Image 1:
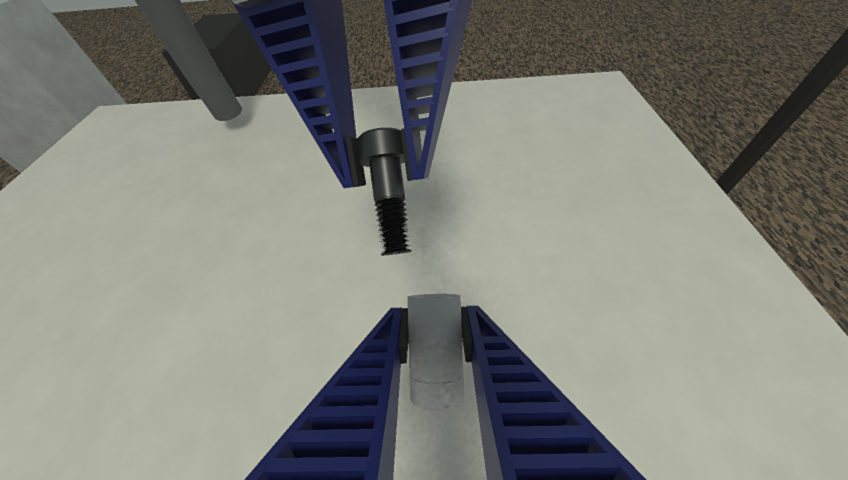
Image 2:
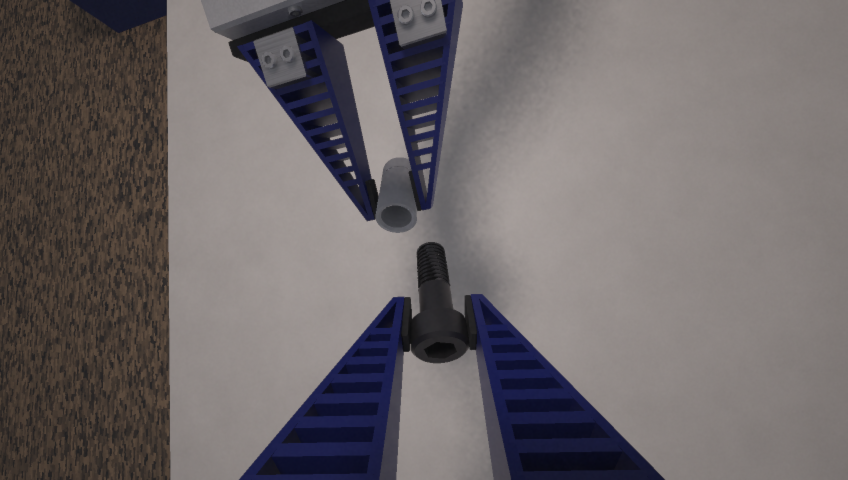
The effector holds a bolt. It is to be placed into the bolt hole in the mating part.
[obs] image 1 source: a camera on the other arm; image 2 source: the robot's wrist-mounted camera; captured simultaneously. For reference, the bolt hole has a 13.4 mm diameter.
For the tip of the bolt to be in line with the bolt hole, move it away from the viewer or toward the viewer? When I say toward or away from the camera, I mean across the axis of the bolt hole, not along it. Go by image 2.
toward
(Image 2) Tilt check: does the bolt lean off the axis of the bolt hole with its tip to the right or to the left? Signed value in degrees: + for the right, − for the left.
-3.6
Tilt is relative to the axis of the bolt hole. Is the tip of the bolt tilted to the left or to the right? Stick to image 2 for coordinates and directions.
The tip is tilted to the left.
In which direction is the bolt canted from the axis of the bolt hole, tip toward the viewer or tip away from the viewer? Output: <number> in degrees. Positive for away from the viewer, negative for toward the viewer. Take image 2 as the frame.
+6.2
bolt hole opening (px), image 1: [433, 295]
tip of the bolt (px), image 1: [396, 253]
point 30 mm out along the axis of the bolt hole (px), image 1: [431, 208]
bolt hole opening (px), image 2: [396, 218]
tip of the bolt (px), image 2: [430, 251]
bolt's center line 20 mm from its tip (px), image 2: [434, 289]
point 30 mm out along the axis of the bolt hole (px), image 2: [390, 275]
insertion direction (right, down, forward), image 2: [0.01, -0.74, 0.67]
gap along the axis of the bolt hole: 14.9 mm
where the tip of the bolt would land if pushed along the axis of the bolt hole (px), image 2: [430, 225]
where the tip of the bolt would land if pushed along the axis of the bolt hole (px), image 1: [397, 295]
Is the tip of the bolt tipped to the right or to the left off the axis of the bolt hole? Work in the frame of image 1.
right
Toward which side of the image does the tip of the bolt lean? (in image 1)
Right
